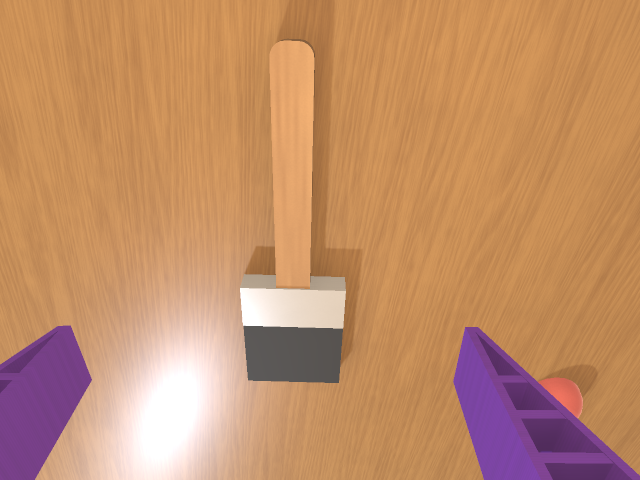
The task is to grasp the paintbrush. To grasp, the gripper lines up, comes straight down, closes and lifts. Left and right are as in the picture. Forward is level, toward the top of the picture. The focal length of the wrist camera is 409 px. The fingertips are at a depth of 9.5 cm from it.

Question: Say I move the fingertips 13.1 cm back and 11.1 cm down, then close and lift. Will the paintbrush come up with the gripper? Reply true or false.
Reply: true
